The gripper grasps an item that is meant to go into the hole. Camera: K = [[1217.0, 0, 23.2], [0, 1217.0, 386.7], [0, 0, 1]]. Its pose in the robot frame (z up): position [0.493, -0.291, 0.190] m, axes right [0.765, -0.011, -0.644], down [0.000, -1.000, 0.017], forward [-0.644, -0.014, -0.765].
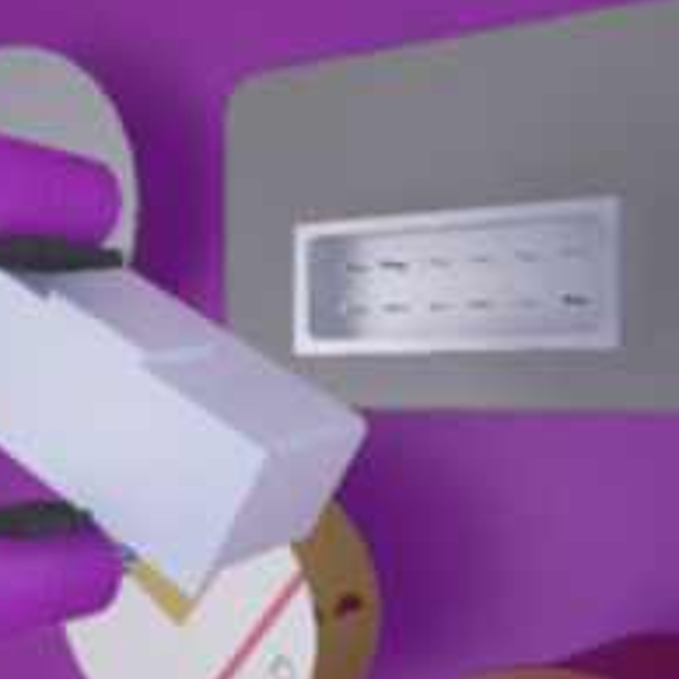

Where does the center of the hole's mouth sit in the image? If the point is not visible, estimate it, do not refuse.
[443, 281]
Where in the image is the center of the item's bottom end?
[187, 383]
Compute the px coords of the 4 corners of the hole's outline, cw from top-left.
[306, 236], [602, 210], [603, 334], [306, 341]
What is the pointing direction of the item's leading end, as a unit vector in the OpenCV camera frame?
[0.63, -0.08, 0.77]
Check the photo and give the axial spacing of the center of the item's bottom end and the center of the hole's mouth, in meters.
0.049 m
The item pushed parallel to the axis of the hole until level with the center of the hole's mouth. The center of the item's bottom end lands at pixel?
[379, 377]
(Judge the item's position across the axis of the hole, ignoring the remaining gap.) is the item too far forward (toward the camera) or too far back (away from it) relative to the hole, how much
too far back, 8 mm
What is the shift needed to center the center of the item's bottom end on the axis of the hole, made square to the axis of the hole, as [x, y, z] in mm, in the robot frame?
[9.0, 12.7, 0.0]
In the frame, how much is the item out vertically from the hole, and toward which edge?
13 mm, toward the bottom edge
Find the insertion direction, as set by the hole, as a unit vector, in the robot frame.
[0.00, 0.00, -1.00]
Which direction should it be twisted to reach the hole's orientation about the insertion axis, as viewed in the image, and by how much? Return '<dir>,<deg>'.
counterclockwise,31
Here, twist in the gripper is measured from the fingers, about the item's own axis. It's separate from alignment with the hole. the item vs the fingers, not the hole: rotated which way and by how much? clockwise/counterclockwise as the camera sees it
clockwise, 31°
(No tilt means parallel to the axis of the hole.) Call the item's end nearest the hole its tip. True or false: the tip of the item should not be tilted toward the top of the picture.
True
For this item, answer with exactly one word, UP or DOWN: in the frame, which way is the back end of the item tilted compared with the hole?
DOWN
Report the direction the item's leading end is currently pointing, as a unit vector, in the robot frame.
[-0.01, 0.07, -1.00]
